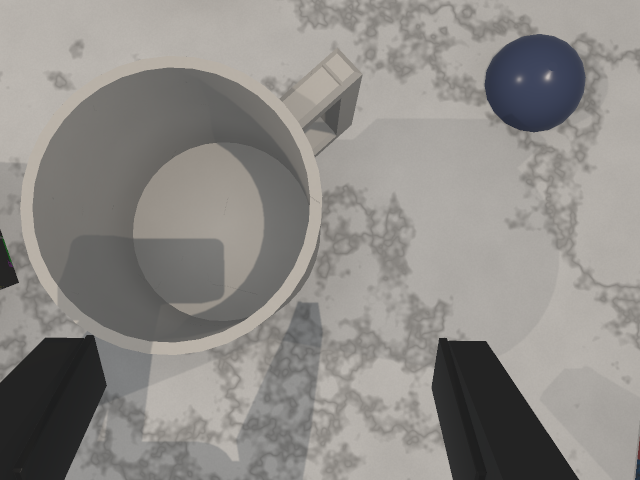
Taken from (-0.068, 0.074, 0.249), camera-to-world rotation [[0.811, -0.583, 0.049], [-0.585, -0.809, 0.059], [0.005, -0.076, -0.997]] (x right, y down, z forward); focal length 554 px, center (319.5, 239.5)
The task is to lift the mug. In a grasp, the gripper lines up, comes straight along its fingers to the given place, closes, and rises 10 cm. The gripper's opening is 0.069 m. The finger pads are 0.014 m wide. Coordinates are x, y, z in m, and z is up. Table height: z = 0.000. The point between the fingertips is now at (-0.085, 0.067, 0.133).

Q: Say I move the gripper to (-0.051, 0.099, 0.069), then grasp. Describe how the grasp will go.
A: It's held firmly, and lifts cleanly.

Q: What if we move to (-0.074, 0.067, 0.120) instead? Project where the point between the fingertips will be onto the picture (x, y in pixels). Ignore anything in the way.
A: (314, 323)

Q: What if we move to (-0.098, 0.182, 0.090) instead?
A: (22, 45)
